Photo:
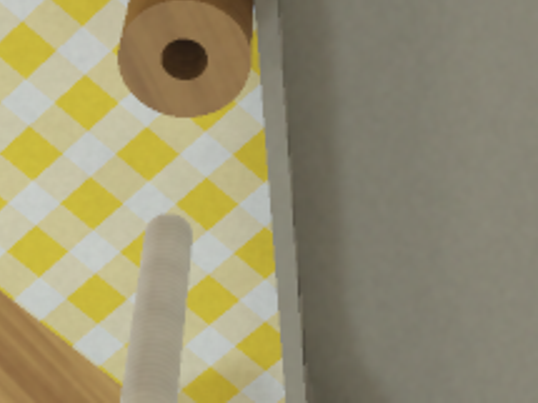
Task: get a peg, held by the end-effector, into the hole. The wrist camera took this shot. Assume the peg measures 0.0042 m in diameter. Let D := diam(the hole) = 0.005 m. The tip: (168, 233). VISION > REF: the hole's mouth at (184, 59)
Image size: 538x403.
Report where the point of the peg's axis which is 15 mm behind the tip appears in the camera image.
(154, 354)
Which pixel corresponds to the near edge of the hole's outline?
(186, 38)
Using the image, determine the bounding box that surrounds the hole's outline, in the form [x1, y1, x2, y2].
[160, 38, 207, 80]
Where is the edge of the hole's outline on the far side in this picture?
(181, 80)
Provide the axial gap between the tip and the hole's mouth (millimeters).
30 mm
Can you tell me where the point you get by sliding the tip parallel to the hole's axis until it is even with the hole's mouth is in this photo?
(190, 59)
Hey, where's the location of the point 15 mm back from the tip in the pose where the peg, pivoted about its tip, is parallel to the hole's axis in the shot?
(154, 354)
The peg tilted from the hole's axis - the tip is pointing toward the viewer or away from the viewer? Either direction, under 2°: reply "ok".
ok
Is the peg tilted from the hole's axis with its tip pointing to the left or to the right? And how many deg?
0°
